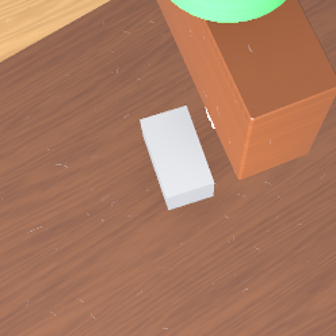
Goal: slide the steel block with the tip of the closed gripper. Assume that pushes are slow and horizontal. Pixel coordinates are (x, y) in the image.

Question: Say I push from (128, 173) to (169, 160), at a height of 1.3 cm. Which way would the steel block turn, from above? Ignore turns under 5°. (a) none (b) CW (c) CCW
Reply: a
